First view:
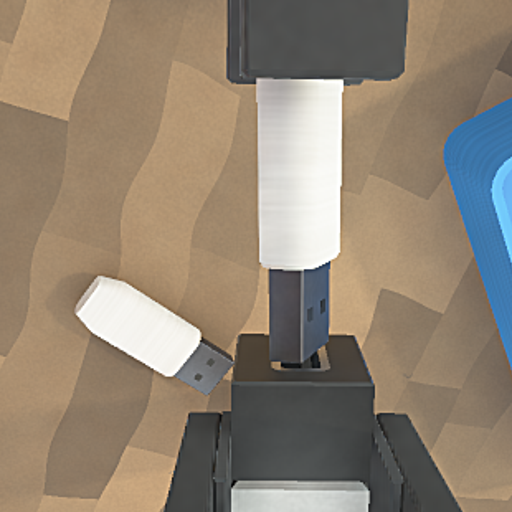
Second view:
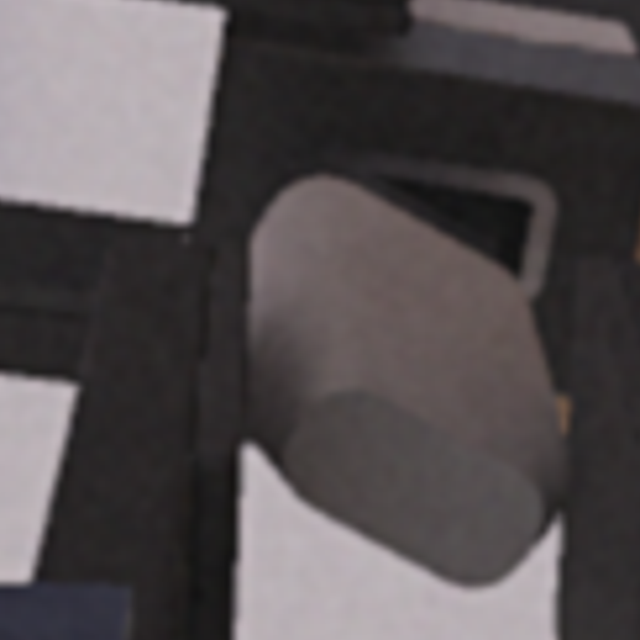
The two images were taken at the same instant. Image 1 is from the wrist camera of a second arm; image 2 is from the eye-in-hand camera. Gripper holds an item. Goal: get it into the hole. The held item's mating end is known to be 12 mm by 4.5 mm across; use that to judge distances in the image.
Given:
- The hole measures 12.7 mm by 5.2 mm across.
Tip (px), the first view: (300, 351)
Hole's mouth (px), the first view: (299, 355)
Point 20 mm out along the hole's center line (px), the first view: (303, 204)
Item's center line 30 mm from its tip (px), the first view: (300, 112)
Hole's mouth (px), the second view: (416, 225)
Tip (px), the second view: (382, 225)
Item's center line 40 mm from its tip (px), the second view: (411, 474)
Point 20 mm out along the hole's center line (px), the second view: (432, 339)
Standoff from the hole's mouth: 1.1 mm
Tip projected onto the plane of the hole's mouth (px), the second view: (381, 220)
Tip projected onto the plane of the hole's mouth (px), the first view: (300, 359)
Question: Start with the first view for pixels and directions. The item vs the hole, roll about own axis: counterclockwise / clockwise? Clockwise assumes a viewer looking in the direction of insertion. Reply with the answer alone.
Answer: Clockwise
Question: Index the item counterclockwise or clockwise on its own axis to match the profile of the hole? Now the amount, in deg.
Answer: Counterclockwise, 20 degrees
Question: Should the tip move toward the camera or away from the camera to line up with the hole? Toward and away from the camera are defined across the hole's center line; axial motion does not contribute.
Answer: Away
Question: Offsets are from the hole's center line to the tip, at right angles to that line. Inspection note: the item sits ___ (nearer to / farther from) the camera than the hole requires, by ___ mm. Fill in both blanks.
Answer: Nearer to, 2.0 mm
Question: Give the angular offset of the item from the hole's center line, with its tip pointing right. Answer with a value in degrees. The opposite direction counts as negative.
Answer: 1
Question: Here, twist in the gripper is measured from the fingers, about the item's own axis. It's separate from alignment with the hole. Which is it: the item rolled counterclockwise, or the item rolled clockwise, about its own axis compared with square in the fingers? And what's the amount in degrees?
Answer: Clockwise, 27 degrees
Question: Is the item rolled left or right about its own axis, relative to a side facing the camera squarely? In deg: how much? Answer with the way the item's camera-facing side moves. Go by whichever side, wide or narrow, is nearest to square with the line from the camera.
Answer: Left, 18 degrees
